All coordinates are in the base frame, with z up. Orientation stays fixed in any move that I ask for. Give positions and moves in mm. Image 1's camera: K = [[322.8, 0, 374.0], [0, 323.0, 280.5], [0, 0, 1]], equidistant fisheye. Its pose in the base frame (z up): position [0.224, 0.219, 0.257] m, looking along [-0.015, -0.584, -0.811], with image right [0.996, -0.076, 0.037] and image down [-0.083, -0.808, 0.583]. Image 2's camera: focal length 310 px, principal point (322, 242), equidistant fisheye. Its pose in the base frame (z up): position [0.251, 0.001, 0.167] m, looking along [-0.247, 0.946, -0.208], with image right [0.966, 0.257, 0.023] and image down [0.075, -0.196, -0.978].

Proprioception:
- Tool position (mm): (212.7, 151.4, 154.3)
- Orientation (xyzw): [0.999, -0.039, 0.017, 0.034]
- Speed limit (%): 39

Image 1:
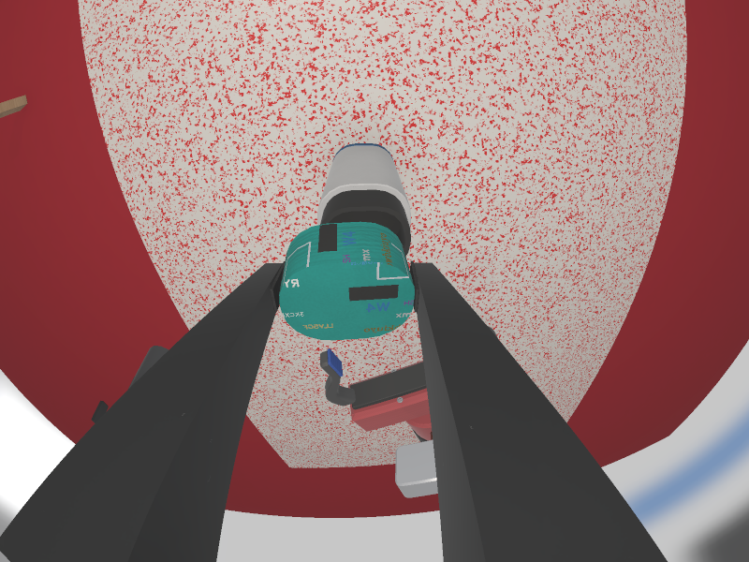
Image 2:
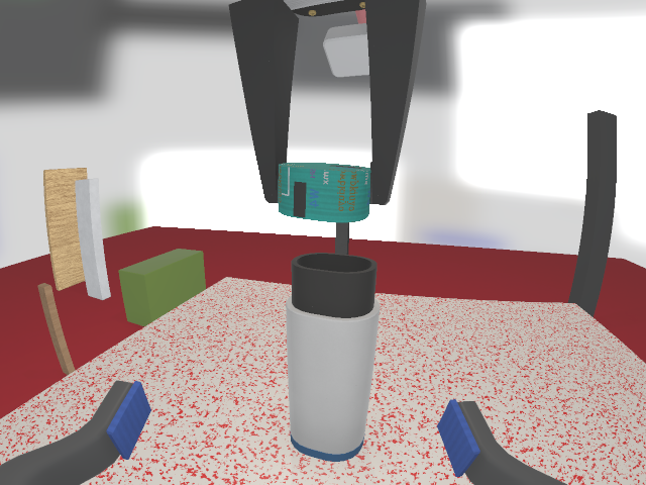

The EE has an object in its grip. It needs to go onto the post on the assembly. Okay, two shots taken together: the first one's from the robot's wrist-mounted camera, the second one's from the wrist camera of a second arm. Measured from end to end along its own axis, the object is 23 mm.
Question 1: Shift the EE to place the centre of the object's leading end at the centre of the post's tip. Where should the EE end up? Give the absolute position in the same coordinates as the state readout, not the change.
(220.1, 147.0, 129.7)
